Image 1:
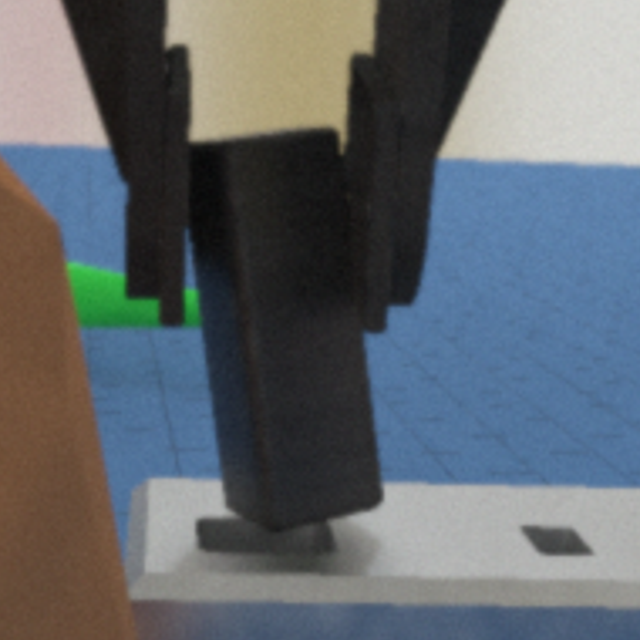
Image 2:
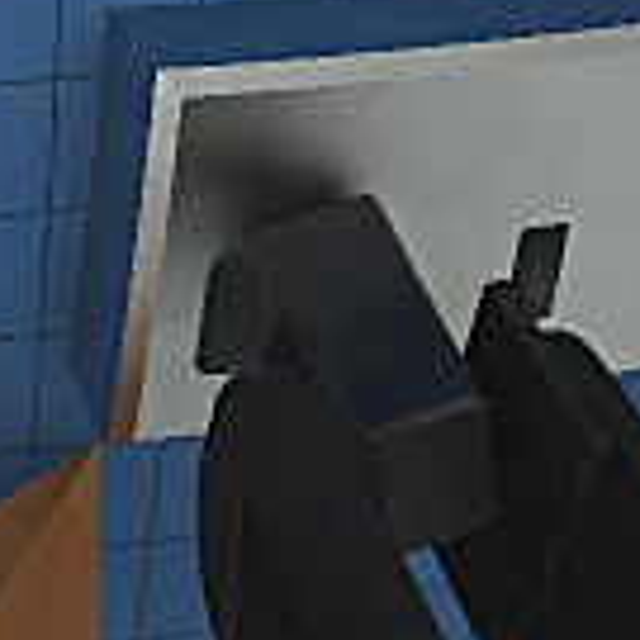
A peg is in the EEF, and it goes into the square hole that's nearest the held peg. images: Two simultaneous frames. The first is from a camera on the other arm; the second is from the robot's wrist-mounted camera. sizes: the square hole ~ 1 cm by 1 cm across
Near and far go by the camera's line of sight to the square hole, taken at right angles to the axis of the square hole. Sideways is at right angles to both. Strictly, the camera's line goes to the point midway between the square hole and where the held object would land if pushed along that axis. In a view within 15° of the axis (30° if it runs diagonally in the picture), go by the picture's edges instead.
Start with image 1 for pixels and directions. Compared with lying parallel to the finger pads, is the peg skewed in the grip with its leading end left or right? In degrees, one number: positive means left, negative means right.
-9
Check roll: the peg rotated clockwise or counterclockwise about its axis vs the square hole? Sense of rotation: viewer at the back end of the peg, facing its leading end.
counterclockwise
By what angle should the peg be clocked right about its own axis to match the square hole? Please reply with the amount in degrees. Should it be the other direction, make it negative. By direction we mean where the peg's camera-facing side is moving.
-19
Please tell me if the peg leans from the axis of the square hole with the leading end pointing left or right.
right
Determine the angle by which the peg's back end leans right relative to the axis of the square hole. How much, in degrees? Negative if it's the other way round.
-9
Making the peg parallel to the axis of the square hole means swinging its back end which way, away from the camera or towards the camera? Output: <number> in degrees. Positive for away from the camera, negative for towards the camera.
0
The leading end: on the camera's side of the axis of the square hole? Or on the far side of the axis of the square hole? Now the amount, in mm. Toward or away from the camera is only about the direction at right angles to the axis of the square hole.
3.7 mm to the far side
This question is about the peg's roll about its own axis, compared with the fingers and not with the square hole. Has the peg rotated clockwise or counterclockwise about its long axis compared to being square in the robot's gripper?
counterclockwise
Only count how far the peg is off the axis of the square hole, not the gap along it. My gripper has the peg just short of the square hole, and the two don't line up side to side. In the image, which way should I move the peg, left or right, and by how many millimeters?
Left, 2.8 mm
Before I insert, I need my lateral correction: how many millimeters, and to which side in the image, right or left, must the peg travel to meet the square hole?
2.8 mm, left
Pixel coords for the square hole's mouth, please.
[265, 535]
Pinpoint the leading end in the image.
[304, 510]
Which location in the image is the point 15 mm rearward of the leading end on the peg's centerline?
[279, 312]
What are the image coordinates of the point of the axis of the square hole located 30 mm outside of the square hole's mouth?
[281, 119]
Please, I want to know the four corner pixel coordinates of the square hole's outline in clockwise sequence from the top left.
[195, 516], [327, 518], [340, 555], [197, 552]
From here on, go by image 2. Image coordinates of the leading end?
[321, 268]
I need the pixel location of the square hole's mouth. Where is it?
[268, 309]
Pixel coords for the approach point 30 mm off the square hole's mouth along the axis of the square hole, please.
[435, 550]
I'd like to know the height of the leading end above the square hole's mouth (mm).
1.0
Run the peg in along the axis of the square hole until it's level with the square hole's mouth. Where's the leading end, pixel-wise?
[316, 261]
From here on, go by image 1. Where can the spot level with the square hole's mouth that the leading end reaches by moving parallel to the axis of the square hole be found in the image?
[304, 523]
